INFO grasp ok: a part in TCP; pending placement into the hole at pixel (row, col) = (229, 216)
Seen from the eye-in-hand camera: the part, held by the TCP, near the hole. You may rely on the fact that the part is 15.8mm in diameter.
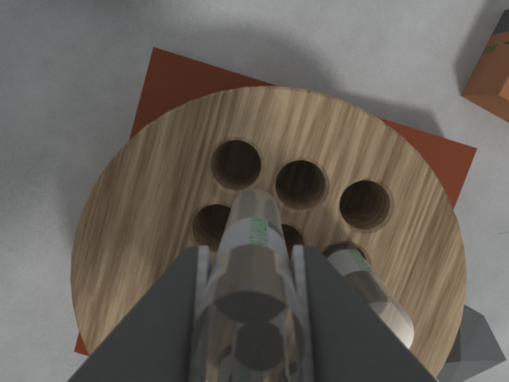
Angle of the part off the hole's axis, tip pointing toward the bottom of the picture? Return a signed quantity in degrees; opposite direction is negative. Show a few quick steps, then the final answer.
Tip at (254, 211)
50 mm back along its center line: (252, 259)
If it were straight, that would be at (249, 254)
The difference has a component of 4.7 px toward the bottom of the picture
At about 4.36 px/mm, that's 4.7 / 4.36 = 1.1 mm
Its back end leans asin(1.1 / 50) = 1° that way, so its tip points toward the top of the picture
=> -1

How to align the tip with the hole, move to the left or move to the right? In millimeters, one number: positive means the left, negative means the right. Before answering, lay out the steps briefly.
Tip at (254, 211), hole at (216, 229)
Gap along the axis ≈ 1.3 mm
Pushed straight in, it lands at (254, 210)
Its miss has a component of 38.5 px to the right
Scale that way ≈ 2.91 px/mm
Offset = 38.5 / 2.91 = 13.2 mm
=> 13.2

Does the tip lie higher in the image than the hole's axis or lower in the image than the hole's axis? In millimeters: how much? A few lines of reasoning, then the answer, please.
Tip at (254, 211), hole at (216, 229)
Gap along the axis ≈ 1.3 mm
Pushed straight in, it lands at (254, 210)
Its miss has a component of 18.8 px toward the top of the picture
Scale that way ≈ 2.86 px/mm
Offset = 18.8 / 2.86 = 6.6 mm
=> Higher, 6.6 mm
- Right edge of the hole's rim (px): (241, 229)
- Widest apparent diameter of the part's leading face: 42 px
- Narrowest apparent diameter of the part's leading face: 41 px
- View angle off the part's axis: 12°
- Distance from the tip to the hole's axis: 14.8 mm
